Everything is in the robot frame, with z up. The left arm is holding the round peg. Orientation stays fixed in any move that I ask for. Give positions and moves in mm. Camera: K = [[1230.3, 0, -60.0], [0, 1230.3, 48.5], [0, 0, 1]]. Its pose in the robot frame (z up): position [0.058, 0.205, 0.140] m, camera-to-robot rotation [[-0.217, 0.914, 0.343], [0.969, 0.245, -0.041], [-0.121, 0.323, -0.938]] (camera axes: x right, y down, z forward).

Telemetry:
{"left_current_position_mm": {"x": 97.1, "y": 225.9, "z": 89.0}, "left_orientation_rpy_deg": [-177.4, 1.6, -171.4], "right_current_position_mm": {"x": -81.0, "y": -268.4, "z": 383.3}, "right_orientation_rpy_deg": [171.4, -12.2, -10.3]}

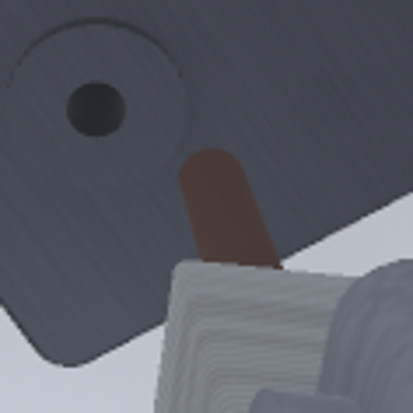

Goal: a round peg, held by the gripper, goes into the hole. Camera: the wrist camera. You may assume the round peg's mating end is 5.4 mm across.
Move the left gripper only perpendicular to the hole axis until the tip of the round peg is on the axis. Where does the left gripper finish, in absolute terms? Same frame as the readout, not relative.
{"x": 99.2, "y": 216.6, "z": 89.0}
